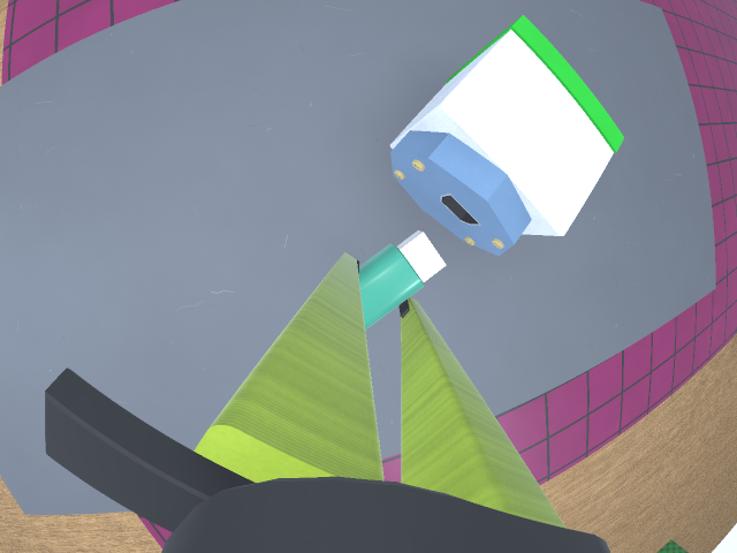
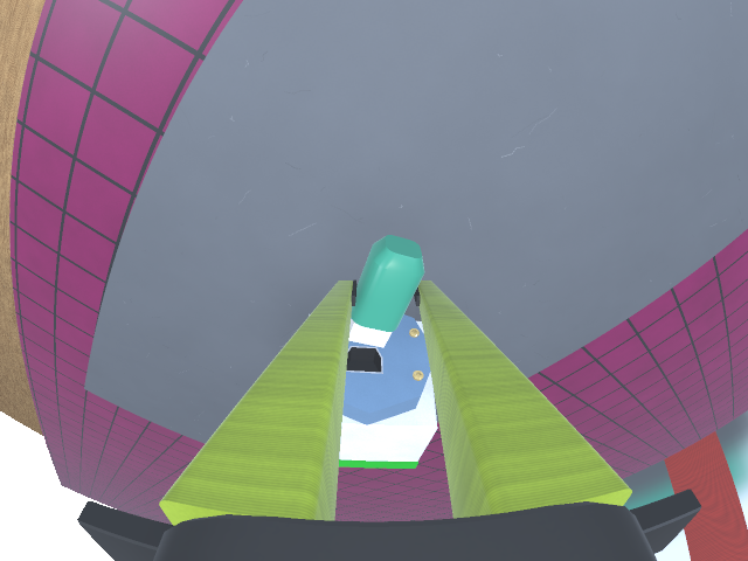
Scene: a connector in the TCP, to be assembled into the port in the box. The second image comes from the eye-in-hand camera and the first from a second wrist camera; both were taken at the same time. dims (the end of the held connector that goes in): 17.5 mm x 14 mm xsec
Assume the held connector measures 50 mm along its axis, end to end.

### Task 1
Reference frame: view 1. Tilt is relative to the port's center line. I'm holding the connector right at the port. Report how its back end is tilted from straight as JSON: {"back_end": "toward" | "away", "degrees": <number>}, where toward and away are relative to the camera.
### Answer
{"back_end": "away", "degrees": 3}

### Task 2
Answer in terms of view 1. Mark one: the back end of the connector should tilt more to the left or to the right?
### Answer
right

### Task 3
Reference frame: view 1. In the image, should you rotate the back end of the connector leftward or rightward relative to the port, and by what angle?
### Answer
Rightward, 14°
